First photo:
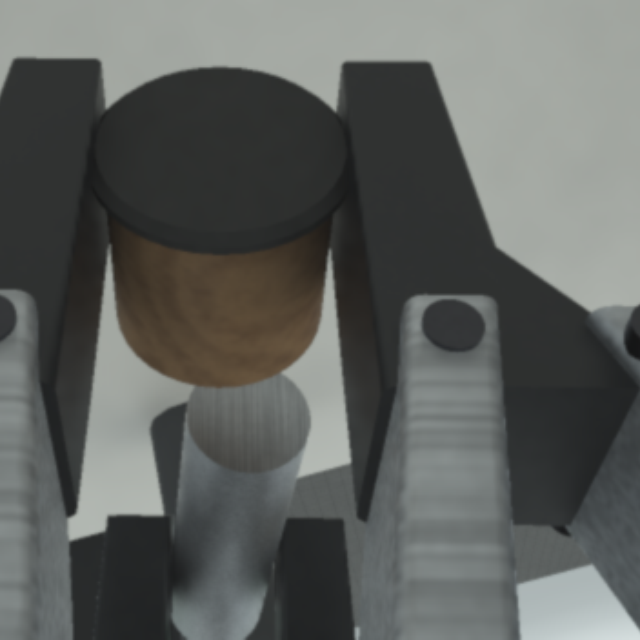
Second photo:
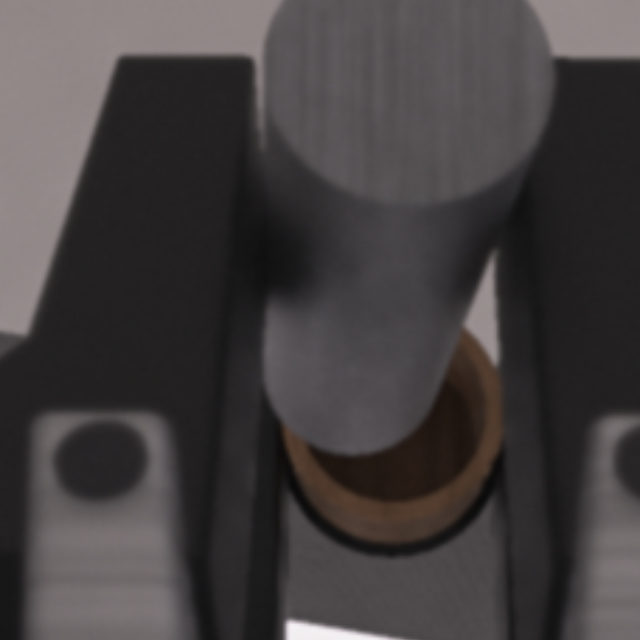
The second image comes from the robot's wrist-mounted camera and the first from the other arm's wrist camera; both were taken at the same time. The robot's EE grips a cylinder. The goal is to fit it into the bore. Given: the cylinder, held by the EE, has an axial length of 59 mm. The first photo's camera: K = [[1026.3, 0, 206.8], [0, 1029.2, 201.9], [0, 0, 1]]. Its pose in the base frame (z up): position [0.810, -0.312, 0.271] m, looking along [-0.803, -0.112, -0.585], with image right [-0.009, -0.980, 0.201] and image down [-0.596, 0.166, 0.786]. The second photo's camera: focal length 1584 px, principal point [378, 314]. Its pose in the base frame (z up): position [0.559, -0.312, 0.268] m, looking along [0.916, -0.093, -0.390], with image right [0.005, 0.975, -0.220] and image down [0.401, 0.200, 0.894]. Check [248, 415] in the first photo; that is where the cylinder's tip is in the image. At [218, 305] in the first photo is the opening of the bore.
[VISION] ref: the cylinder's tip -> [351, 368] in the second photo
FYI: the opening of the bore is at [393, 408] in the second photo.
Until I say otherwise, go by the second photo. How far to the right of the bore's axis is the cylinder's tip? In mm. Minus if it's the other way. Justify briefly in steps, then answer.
Tip at [351, 368], bore at [393, 408]
Gap along the axis ≈ 20.9 mm
Pushed straight in, it lands at [355, 411]
Its miss has a component of 38.0 px to the left
Scale that way ≈ 9.79 px/mm
Offset = 38.0 / 9.79 = 3.9 mm
=> -3.9
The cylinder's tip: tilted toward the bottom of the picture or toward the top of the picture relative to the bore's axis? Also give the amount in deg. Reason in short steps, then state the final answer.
Tip at [351, 368]
50 mm back along its center line: [395, 140]
If it were straight, that would be at [337, 187]
The difference has a component of 48.7 px toward the top of the picture
At about 16.02 px/mm, that's 48.7 / 16.02 = 3.0 mm
Its tail end leans asin(3.0 / 50) = 3° that way, so its tip points toward the bottom of the picture
=> Down, 3 degrees
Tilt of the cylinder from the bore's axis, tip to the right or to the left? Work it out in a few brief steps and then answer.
Tip at [351, 368]
50 mm back along its center line: [395, 140]
If it were straight, that would be at [337, 187]
The difference has a component of 57.6 px to the right
At about 16.92 px/mm, that's 57.6 / 16.92 = 3.4 mm
Its tail end leans asin(3.4 / 50) = 4° that way, so its tip points to the left
=> Left
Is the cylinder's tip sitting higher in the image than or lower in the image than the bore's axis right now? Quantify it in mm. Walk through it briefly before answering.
Tip at [351, 368], bore at [393, 408]
Gap along the axis ≈ 20.9 mm
Pushed straight in, it lands at [355, 411]
Its miss has a component of 2.4 px toward the bottom of the picture
Scale that way ≈ 9.64 px/mm
Offset = 2.4 / 9.64 = 0.2 mm
=> Lower, 0.2 mm
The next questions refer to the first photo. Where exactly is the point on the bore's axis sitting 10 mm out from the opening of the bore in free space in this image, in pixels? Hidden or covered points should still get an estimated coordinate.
[218, 360]
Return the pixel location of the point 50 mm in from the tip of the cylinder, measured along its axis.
[219, 577]
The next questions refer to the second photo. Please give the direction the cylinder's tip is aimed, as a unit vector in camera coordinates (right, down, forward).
[-0.07, 0.30, 0.95]
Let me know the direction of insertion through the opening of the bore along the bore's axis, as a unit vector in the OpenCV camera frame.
[0.00, 0.24, 0.97]
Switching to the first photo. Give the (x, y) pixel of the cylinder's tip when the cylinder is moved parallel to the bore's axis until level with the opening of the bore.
[253, 307]
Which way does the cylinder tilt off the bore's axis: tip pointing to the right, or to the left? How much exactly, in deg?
Right, 4 degrees
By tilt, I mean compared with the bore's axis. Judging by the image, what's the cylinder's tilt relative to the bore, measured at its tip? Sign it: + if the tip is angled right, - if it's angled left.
4°
